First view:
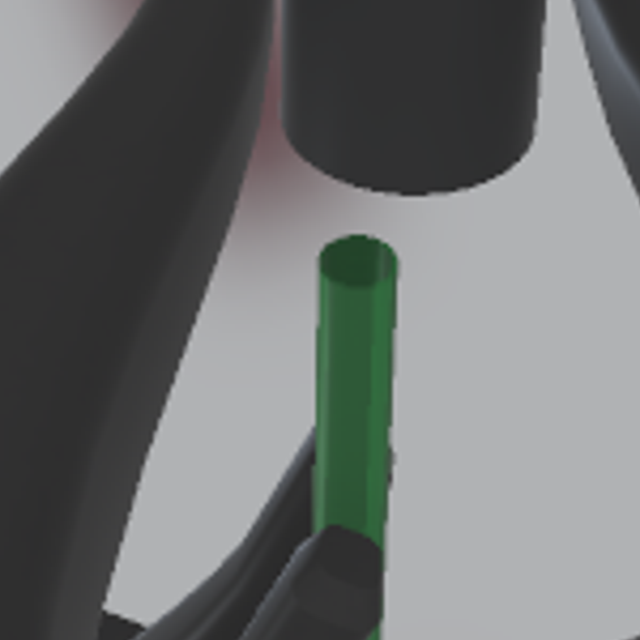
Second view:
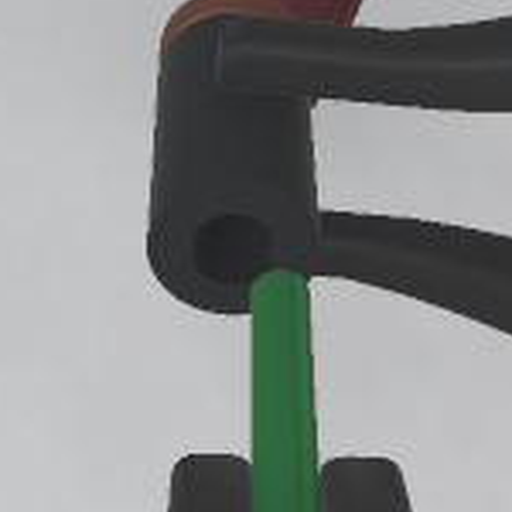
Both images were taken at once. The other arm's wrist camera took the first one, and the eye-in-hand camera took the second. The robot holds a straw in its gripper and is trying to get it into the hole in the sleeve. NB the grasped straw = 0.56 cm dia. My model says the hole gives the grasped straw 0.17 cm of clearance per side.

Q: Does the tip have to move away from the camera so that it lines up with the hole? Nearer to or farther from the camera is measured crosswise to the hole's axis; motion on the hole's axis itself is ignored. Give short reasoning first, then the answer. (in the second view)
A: The second view: tip at (280, 293), hole at (234, 250)
The first view: tip at (358, 261), hole at (408, 114)
Let g be the gap along the axis, d the offset away from the second view's camera, and s the offset to the right in the second view
s ≈ 4.4 mm
In the second view it looks 4.0 mm out along the axis: 0.64 g + 0.77 d - 0.02 s = 4.0
In the first view it looks -3.0 mm across the axis (right is positive): 1.0 d - 0.09 s = -3.0
Solving: g = 9.5 mm, d = -2.6 mm
So: Yes
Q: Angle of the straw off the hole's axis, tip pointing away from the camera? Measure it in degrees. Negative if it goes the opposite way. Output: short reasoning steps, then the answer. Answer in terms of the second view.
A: If it were straight, the straw would be seen about 41° from end-on
It's seen about 41° from end-on
Its back end leans 41 - 41 = 0°
So: 0
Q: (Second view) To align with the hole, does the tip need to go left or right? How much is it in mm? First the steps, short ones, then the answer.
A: Tip at (280, 293), hole at (234, 250)
Gap along the axis ≈ 9.7 mm
Pushed straight in, it lands at (277, 228)
Its miss has a component of 43.8 px right
Scale that way ≈ 9.96 px/mm
Offset = 43.8 / 9.96 = 4.4 mm
So: Left, 4.4 mm
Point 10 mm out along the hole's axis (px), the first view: (403, 228)
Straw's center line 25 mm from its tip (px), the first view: (350, 516)
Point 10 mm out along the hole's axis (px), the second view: (234, 317)
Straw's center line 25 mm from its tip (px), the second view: (286, 496)
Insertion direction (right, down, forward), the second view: [-0.01, -0.72, 0.69]
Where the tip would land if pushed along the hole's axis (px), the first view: (361, 148)
